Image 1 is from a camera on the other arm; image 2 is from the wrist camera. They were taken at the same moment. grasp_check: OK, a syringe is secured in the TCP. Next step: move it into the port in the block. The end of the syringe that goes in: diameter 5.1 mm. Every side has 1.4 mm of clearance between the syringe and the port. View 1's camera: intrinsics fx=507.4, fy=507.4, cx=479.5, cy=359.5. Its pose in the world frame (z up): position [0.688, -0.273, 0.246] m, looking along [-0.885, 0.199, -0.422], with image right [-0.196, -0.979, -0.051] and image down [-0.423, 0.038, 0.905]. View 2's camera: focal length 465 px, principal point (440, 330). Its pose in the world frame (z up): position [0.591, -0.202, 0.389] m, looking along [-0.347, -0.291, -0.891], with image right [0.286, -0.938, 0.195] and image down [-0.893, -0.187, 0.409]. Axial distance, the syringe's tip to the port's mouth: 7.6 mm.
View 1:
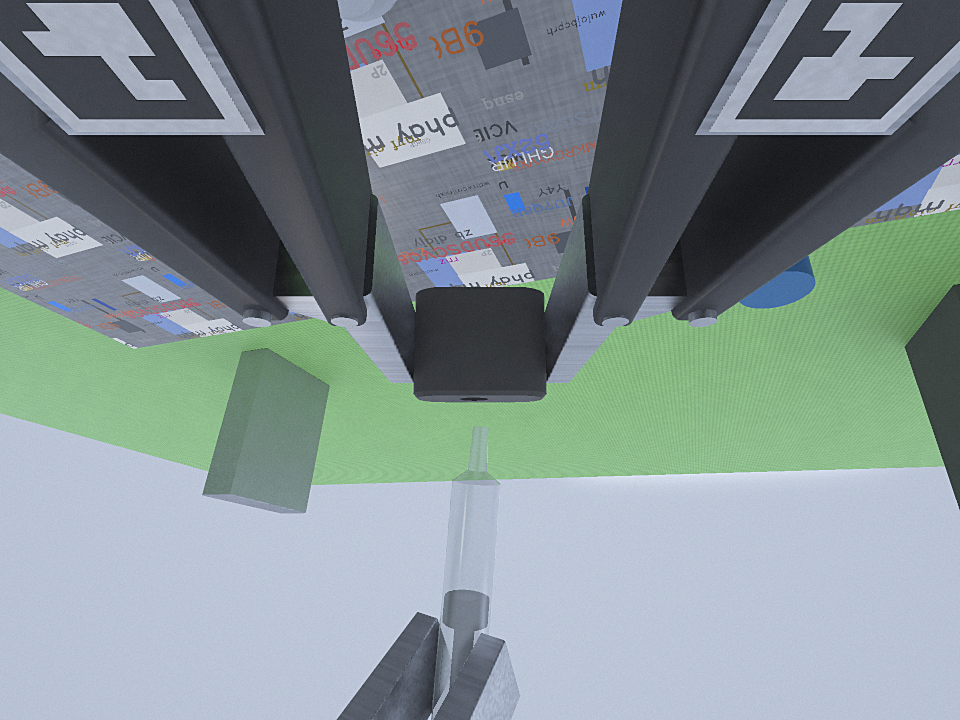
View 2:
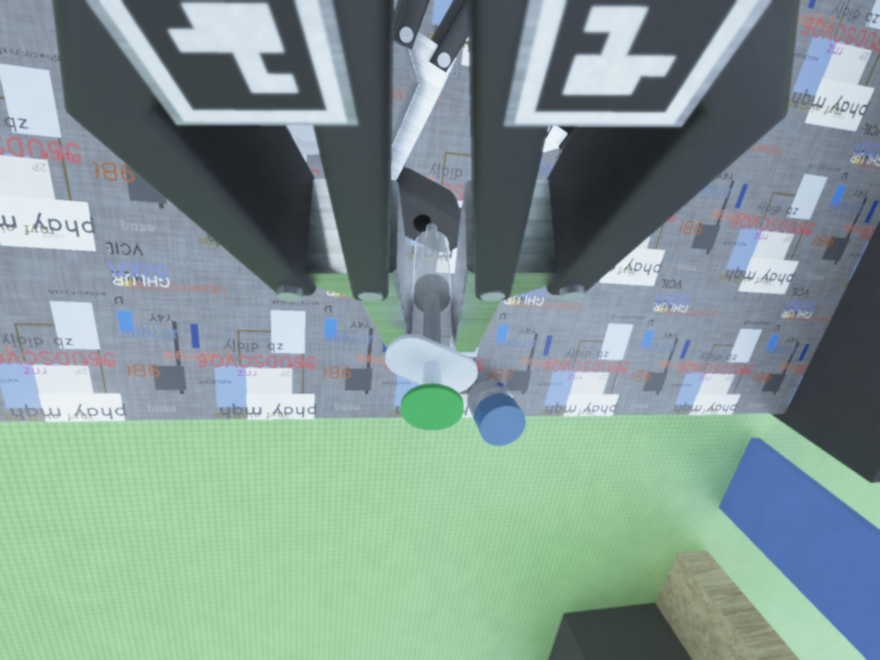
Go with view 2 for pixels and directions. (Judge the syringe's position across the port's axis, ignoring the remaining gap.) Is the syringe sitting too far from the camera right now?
No

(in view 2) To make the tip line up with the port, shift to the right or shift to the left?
left

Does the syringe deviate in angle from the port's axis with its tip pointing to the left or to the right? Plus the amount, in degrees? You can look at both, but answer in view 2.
6° right
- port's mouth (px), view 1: (474, 399)
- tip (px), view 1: (480, 426)
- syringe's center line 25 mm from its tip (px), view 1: (473, 523)
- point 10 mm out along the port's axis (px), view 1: (474, 436)
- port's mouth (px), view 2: (422, 223)
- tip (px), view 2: (431, 227)
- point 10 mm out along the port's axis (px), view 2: (424, 234)
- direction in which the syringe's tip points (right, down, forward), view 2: [-0.02, -0.63, 0.77]
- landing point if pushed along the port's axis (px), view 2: (429, 219)
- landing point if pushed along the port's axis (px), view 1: (480, 398)

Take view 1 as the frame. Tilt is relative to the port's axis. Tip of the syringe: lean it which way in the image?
Left

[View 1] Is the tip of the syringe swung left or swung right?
It's swung right.
